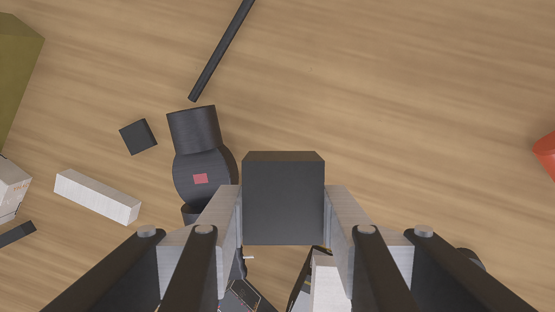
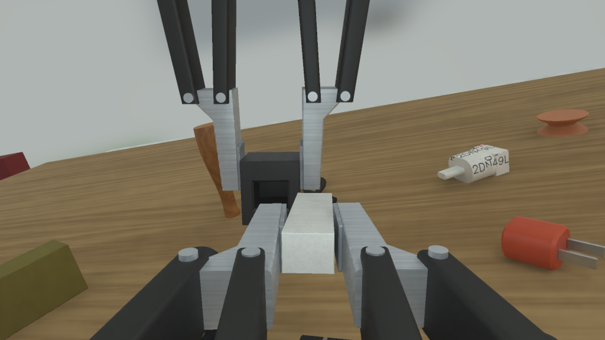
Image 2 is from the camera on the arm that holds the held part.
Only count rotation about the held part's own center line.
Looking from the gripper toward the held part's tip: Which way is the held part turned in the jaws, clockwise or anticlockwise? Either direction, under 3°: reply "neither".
neither
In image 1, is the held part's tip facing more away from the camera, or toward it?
Toward
